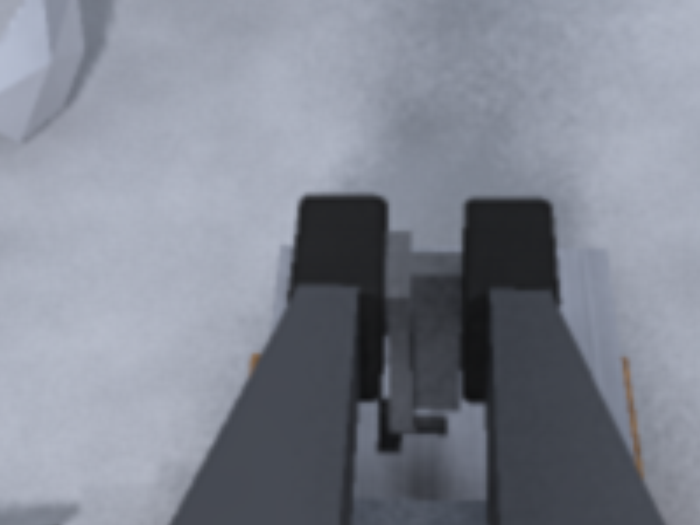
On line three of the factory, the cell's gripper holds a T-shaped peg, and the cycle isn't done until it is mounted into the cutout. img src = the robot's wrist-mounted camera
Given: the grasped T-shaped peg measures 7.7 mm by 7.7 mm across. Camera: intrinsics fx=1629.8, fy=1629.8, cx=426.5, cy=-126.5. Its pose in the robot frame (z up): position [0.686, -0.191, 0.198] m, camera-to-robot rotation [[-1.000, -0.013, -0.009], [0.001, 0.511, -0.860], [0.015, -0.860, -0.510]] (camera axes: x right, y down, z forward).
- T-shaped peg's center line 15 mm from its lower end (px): (424, 329)
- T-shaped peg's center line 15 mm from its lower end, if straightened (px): (428, 302)
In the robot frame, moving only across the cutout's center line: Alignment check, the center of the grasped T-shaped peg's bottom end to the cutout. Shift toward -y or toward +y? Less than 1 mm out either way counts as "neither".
neither
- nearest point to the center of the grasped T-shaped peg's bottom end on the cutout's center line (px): (412, 397)
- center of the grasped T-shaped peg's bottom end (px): (426, 399)
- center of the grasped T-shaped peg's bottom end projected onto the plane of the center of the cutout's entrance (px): (425, 426)
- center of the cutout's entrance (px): (412, 424)
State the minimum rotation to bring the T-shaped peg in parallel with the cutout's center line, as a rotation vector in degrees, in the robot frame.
[13, -1, 0]
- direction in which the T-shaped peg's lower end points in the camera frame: [0.01, 0.72, 0.70]
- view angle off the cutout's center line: 40.6°
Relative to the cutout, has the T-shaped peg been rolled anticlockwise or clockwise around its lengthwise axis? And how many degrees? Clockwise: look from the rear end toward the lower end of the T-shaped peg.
0.8° clockwise
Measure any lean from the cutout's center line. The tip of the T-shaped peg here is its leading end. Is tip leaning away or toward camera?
away
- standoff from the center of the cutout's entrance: 4.4 mm
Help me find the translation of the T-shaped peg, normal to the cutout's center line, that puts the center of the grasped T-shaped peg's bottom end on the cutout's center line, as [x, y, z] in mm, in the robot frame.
[1.5, -0.2, 0.0]
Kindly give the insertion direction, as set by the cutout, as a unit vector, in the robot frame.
[0.00, 0.00, -1.00]
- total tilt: 13.5°
